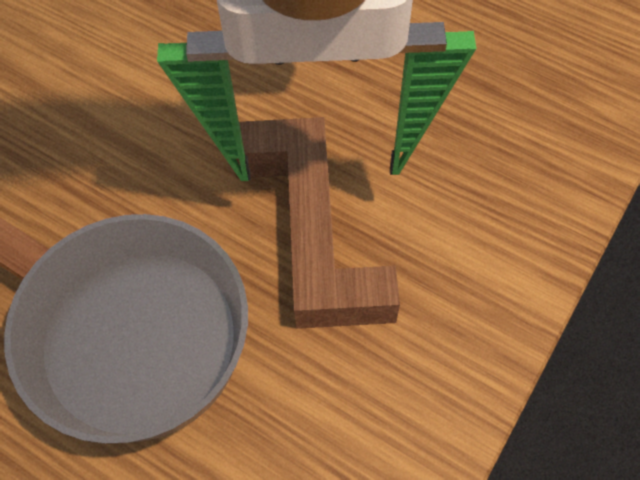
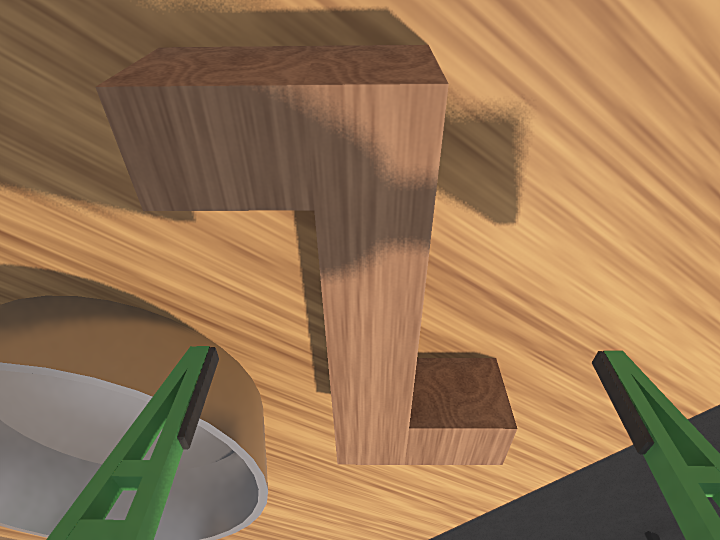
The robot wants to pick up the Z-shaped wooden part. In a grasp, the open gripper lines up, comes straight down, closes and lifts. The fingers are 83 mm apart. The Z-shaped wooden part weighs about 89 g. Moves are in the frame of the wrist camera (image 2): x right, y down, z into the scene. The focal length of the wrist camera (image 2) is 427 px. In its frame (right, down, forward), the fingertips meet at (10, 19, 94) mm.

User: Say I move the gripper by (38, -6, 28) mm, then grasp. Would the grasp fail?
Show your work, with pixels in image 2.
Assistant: Open fingertips: (381, 313) and (672, 316)
Their height above the table: 19 mm
Way in: a finger hits the Z-shaped wooden part at (378, 337).
Answer: Yes

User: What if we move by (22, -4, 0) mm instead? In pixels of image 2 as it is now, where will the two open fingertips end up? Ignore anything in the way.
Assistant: (316, 336) and (692, 340)

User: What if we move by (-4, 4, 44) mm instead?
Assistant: (251, 339) and (507, 342)

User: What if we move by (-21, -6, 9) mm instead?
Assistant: (143, 322) and (488, 326)

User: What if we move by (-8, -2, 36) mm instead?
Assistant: (232, 324) and (504, 327)
